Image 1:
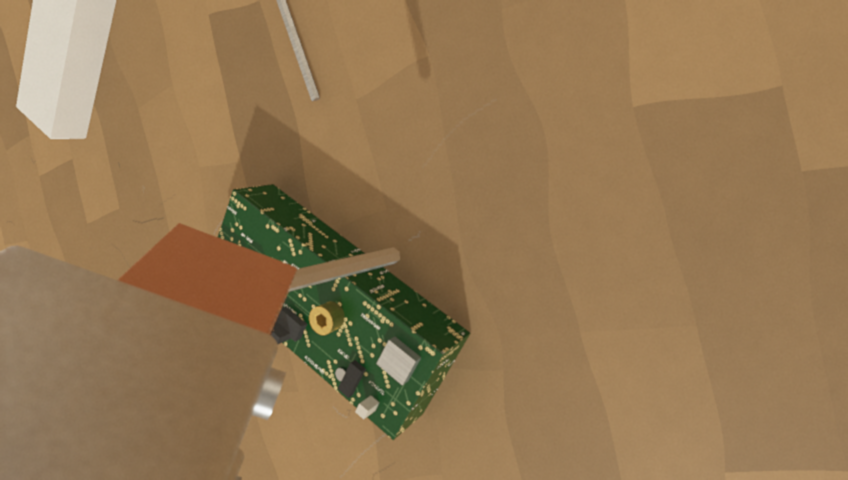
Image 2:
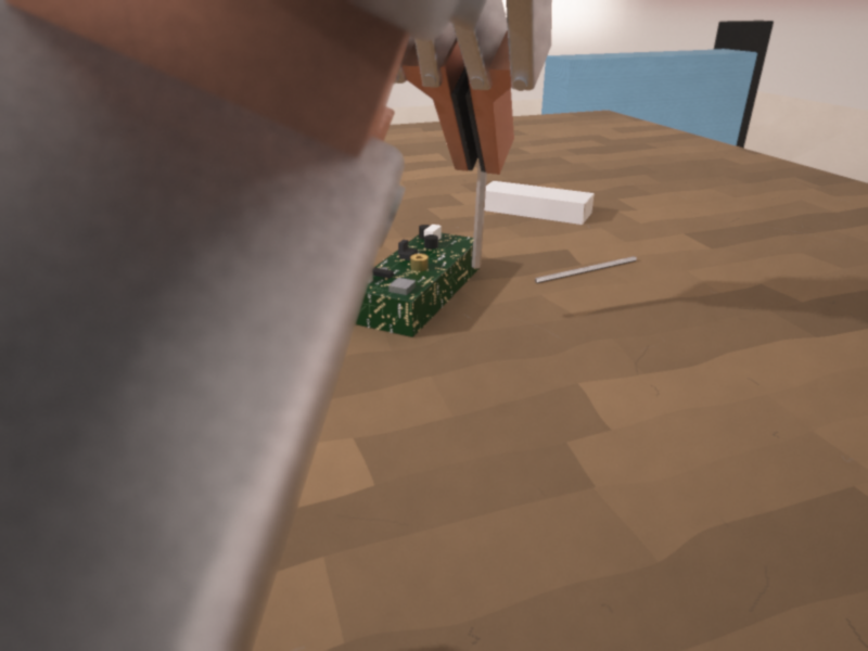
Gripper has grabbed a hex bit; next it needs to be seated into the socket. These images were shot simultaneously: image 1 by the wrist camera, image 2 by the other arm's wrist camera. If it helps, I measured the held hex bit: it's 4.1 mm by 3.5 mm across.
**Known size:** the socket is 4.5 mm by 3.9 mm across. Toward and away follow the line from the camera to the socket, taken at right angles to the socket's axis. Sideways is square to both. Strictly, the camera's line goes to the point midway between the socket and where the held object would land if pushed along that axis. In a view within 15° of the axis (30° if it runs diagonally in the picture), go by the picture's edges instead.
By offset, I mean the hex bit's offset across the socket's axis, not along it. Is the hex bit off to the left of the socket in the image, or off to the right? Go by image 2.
It's off to the right.
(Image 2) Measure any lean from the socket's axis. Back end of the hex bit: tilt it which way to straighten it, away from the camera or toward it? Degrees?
Toward the camera, 4.6°
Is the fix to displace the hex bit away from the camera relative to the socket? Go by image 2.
Yes
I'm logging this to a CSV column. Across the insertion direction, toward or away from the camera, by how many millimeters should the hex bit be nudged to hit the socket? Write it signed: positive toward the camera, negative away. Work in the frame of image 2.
-28
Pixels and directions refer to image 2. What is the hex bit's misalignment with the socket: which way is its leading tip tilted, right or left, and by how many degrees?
Left, 1.9 degrees
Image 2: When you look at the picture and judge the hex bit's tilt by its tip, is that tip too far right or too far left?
The tip is too far left.
